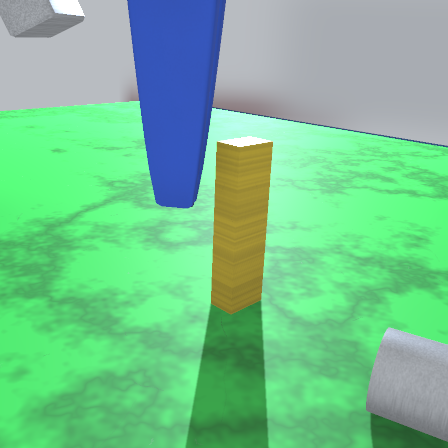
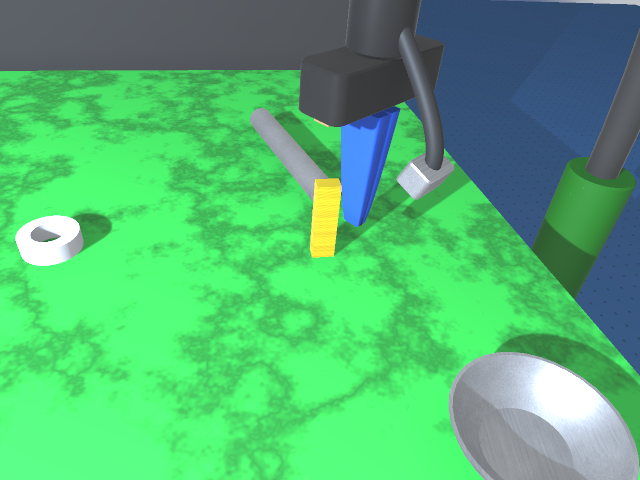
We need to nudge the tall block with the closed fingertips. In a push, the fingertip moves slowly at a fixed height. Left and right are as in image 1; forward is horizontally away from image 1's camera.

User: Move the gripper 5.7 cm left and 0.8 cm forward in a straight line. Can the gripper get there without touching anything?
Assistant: Yes
